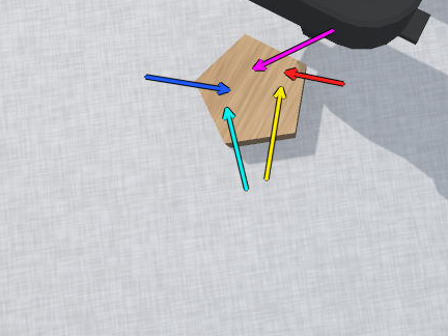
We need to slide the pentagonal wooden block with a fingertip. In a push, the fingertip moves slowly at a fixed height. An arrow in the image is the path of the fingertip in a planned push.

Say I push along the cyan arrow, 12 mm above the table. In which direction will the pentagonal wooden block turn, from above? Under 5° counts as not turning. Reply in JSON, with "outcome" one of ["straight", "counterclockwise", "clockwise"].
{"outcome": "clockwise"}
